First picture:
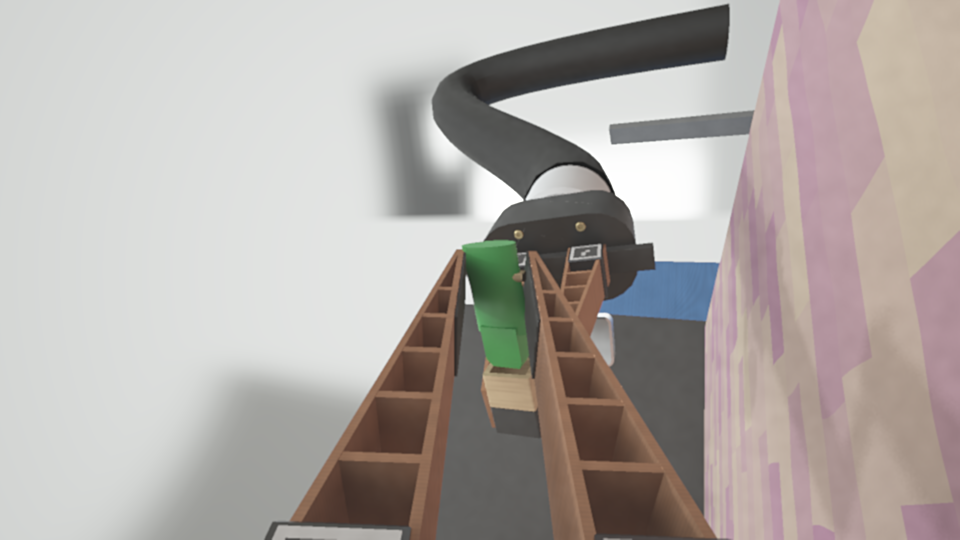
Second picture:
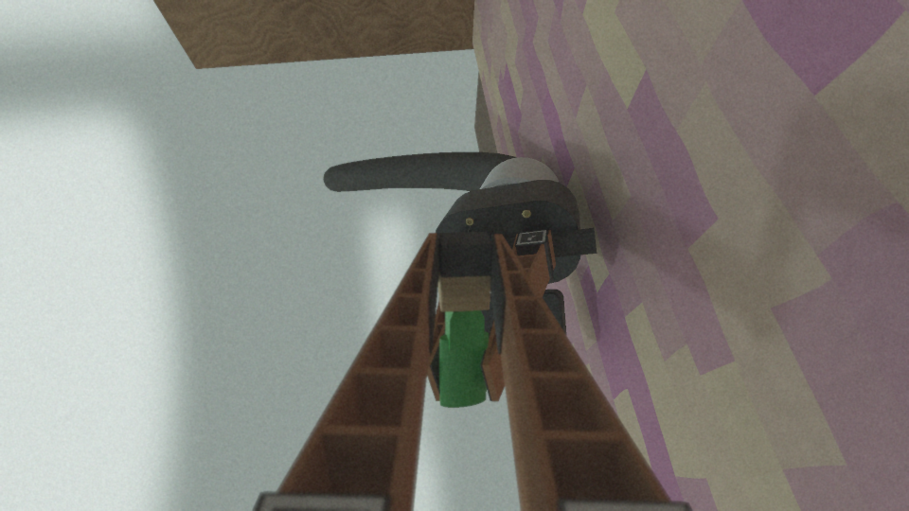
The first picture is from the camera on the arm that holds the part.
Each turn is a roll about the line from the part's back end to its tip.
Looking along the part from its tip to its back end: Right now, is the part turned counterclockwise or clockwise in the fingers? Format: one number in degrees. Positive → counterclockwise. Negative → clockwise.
27.6
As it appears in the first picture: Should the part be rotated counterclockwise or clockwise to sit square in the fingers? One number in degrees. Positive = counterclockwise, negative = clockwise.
27.6
